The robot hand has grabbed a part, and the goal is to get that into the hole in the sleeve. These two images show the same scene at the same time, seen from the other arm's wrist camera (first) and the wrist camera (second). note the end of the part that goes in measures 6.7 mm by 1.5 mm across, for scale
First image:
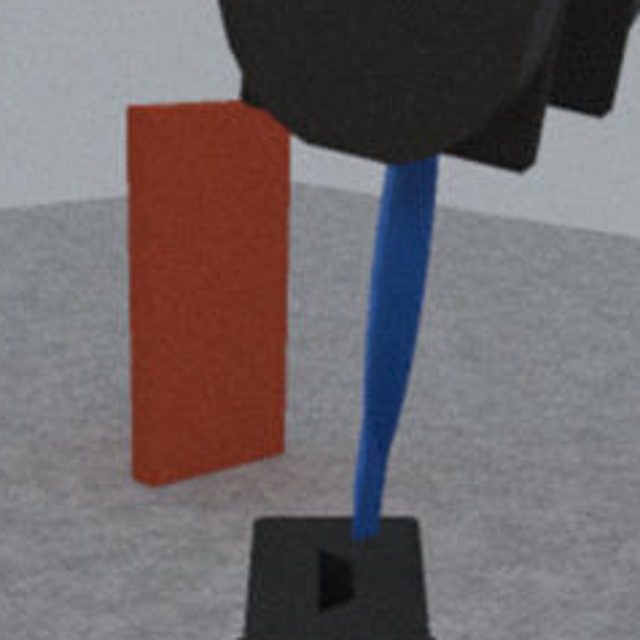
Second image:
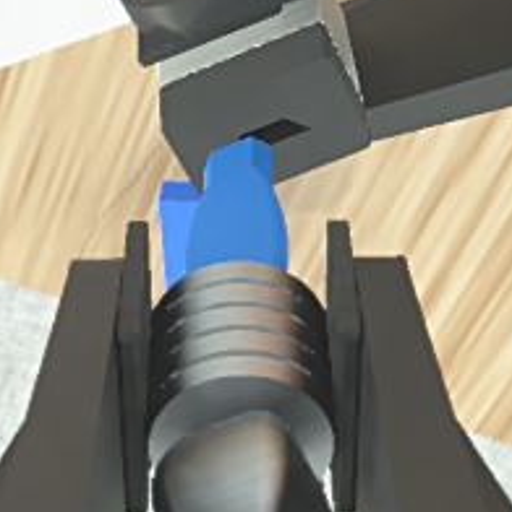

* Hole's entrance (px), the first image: [336, 580]
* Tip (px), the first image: [365, 518]
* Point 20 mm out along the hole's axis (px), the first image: [335, 278]
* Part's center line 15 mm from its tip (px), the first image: [395, 296]
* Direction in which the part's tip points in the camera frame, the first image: [-0.11, 0.84, 0.53]
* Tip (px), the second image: [234, 150]
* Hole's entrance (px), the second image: [266, 135]
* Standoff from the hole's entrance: 3.0 mm
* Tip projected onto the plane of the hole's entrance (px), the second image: [232, 131]
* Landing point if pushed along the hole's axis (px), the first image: [364, 559]
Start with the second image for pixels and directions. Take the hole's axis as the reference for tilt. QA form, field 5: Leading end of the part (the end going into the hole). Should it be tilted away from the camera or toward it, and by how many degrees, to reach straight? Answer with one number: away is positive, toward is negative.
-6°
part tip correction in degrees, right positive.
-2
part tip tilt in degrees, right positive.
2
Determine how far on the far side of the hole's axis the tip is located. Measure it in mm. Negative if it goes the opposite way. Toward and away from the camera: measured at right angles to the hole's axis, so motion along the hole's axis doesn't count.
-0.9
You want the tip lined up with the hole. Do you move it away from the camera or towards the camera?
Away
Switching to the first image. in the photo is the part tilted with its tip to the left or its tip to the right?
left
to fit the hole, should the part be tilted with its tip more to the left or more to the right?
right
